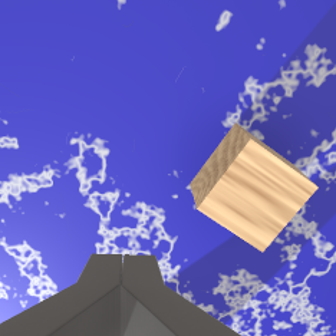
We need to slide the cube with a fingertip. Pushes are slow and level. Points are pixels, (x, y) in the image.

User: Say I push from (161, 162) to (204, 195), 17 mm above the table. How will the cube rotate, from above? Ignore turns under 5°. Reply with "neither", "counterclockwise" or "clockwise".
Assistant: counterclockwise
